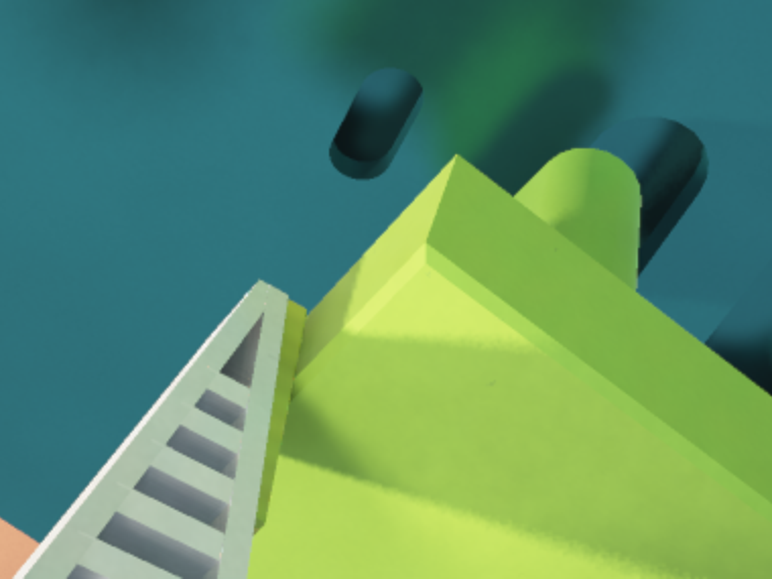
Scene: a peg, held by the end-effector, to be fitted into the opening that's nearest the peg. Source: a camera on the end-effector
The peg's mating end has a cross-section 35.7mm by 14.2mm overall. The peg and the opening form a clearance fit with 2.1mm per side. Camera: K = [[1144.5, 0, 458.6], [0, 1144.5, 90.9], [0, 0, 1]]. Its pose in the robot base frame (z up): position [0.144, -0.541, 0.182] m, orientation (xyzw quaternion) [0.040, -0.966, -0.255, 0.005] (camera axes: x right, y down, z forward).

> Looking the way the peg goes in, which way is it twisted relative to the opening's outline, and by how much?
Clockwise, 11.0°
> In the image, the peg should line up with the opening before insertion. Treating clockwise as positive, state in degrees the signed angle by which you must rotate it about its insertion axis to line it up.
-11.0°
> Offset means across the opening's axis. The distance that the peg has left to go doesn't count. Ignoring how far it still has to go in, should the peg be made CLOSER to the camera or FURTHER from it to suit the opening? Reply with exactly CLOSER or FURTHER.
FURTHER
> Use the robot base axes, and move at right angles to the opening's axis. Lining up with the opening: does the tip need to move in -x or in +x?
-x
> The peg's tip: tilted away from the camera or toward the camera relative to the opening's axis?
Away
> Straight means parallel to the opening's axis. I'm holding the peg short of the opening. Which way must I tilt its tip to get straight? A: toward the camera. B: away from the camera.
A
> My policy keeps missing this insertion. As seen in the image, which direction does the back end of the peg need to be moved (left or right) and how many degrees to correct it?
Right, 8.2 degrees
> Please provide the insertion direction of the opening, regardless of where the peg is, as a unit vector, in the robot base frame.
[0.00, 0.00, -1.00]
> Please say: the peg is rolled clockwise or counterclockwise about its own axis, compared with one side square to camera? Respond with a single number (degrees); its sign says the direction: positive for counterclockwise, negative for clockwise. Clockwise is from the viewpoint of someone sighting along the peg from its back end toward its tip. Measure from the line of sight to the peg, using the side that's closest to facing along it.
-30.0
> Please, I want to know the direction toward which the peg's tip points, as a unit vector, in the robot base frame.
[-0.16, 0.06, -0.98]
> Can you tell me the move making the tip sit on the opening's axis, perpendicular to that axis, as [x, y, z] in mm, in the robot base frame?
[-11.8, 4.3, 0.0]
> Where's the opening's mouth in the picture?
(608, 223)
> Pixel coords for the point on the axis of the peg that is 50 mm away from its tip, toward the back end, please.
(484, 510)
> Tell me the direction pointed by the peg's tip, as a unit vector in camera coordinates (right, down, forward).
[0.17, -0.42, 0.89]
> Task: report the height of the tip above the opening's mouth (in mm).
12.0 mm
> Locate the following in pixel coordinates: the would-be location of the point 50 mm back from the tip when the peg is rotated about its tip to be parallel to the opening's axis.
(561, 542)
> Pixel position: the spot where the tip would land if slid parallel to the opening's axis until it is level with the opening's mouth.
(533, 194)
